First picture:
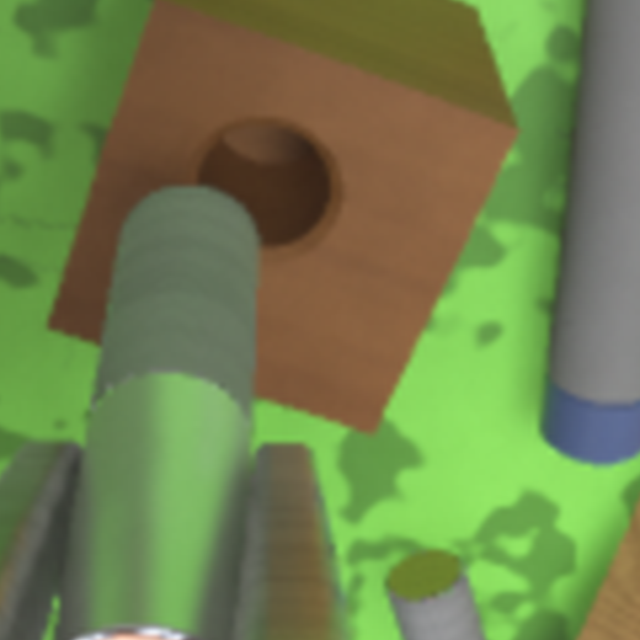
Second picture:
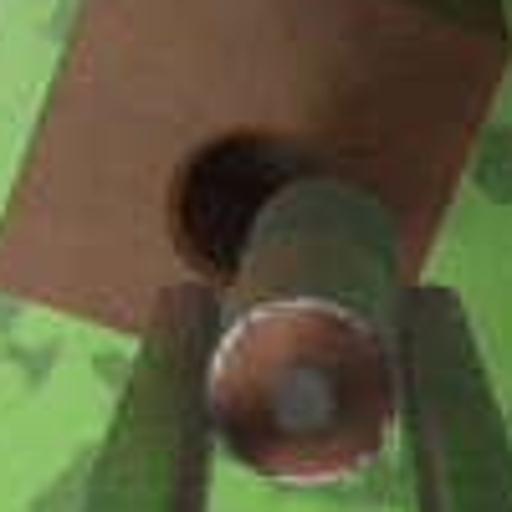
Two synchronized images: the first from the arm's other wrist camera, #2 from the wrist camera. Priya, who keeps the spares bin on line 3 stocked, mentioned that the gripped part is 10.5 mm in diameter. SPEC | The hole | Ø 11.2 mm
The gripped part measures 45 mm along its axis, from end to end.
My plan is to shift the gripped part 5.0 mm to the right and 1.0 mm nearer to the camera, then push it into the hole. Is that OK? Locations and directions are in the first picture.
Not yet. Swing the gripped part's back end 2.8° to the left and 6.9° nearer to the camera, pivoting on its tip. Then make that move, and push it straight in.
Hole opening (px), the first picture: [263, 192]
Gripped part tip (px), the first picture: [189, 242]
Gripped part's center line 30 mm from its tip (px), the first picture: [161, 514]
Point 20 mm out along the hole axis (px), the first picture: [249, 303]
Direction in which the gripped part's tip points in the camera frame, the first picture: [-0.02, -0.67, 0.75]
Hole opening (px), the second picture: [253, 209]
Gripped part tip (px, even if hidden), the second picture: [322, 248]
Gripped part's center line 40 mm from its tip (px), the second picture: [305, 376]
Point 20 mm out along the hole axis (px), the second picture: [246, 295]
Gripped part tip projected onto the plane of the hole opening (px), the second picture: [322, 209]
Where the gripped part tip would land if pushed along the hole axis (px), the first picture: [200, 192]
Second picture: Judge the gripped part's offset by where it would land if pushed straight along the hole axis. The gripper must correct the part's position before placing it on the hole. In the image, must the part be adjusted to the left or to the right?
To the left
